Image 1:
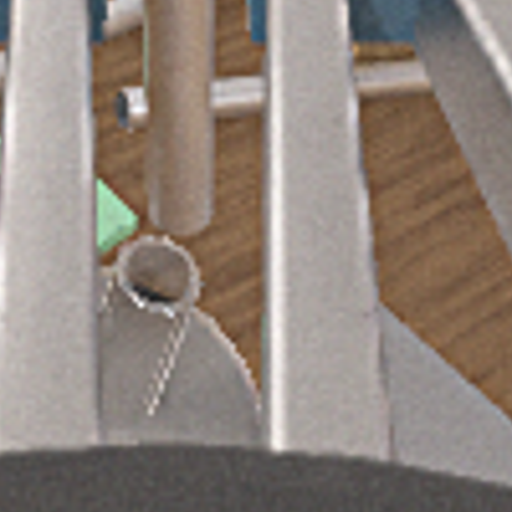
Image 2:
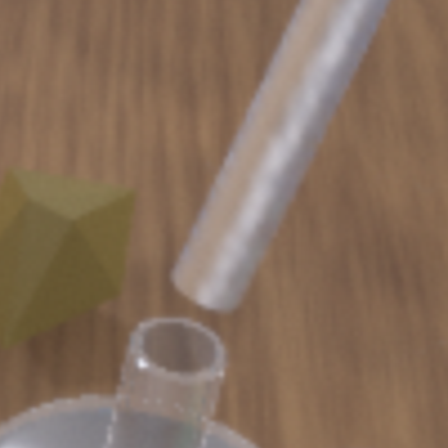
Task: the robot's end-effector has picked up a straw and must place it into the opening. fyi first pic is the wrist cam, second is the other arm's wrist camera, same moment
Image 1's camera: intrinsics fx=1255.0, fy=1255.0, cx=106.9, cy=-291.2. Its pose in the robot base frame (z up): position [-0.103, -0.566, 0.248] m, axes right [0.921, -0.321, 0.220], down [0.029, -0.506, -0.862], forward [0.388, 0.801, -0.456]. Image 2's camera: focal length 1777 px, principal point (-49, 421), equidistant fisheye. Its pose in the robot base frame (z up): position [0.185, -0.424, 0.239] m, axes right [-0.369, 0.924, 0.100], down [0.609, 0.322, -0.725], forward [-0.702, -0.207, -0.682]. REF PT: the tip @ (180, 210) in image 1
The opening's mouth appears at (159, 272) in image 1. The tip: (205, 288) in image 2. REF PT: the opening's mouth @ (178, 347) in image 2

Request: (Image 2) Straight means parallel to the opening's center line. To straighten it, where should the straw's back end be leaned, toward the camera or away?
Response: It should be leaned toward the camera.
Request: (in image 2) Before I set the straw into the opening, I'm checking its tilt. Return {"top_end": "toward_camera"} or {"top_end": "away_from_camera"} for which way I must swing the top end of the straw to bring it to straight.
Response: {"top_end": "toward_camera"}
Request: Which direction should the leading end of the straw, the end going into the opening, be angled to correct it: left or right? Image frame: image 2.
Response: right
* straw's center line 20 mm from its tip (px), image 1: (178, 110)
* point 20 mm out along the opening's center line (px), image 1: (189, 188)
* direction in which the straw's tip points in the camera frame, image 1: [0.03, 0.92, 0.39]
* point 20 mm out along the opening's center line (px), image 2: (205, 238)
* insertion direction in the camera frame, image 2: [-0.10, 0.72, 0.68]
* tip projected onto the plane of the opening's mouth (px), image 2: (188, 356)
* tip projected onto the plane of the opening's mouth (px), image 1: (161, 261)
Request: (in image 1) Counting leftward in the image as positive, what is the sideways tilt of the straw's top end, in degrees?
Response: 15°
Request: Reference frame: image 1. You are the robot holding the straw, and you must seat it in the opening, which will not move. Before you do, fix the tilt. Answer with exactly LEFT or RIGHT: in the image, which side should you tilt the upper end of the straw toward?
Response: RIGHT
